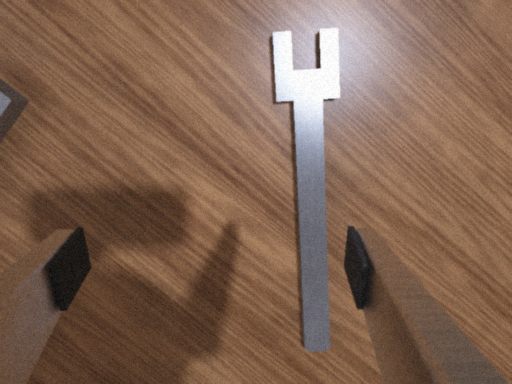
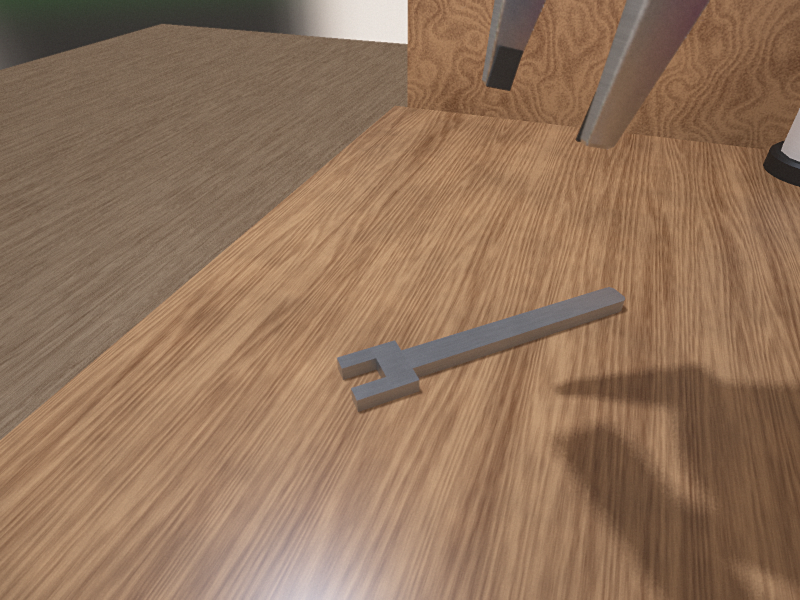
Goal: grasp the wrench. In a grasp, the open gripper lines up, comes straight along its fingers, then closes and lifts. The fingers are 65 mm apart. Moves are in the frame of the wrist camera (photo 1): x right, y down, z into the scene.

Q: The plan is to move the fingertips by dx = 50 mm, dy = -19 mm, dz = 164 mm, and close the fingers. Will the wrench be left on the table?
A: No
